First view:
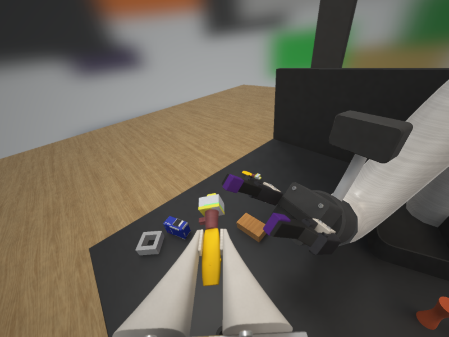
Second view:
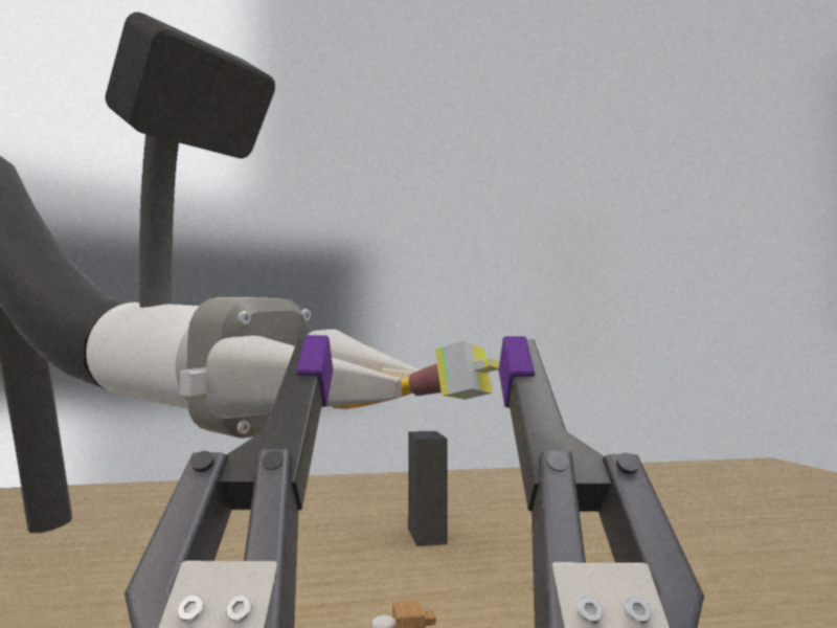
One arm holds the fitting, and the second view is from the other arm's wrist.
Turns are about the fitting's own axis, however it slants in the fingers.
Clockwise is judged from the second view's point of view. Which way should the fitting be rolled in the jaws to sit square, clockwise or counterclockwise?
counterclockwise
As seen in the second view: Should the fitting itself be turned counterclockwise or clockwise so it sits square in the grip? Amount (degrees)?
counterclockwise, 14 degrees
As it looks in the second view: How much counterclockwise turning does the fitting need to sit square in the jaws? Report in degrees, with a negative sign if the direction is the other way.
14
